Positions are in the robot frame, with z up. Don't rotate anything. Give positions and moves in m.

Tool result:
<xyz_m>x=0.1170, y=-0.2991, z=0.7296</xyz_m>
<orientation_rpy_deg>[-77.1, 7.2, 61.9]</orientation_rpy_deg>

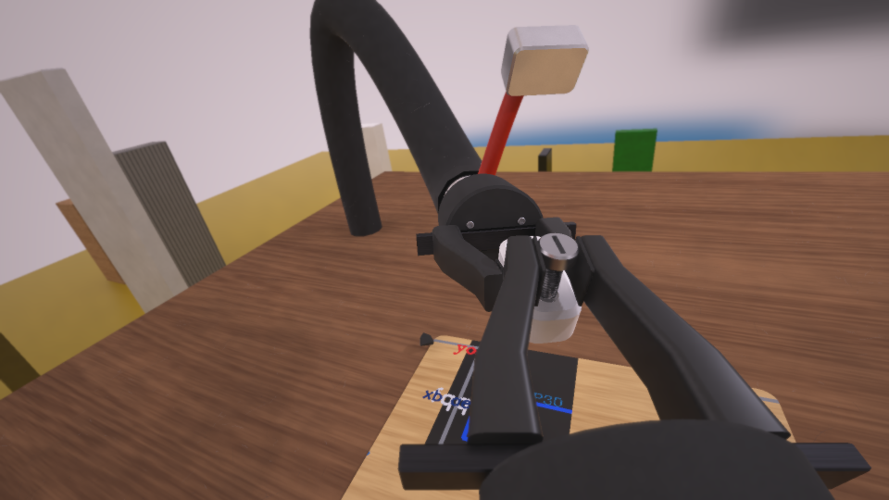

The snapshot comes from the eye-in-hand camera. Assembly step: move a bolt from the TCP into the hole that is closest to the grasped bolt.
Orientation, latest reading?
[-77.1, 7.2, 61.9]
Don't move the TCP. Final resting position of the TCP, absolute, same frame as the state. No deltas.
x=0.1170, y=-0.2991, z=0.7296
